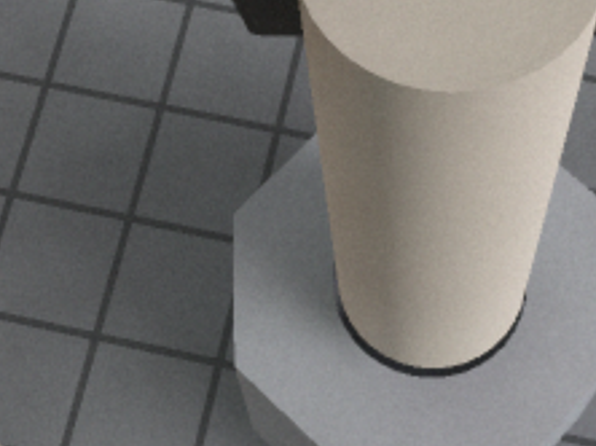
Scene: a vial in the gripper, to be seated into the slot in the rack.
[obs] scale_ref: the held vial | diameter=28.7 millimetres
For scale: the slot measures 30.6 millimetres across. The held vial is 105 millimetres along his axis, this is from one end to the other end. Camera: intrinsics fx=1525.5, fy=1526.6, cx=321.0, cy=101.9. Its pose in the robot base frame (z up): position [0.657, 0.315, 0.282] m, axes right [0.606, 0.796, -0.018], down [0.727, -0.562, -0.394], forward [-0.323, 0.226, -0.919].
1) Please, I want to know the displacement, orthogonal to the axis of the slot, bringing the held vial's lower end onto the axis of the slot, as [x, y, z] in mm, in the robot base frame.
[-0.8, 0.6, 0.0]

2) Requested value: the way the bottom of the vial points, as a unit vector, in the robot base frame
[0.02, 0.03, -1.00]

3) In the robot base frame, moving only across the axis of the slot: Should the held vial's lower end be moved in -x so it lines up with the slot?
Yes

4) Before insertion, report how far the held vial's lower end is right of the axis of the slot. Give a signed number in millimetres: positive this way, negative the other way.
0

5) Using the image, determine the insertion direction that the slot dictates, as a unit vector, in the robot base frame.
[0.00, 0.00, -1.00]
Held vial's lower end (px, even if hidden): [431, 277]
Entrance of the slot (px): [429, 281]
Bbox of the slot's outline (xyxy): [332, 190, 526, 377]
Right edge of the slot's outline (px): [525, 298]
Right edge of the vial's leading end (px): [514, 291]
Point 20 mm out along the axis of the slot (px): [436, 242]
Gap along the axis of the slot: 5 mm
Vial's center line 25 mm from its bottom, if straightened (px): [440, 225]
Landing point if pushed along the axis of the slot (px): [429, 287]
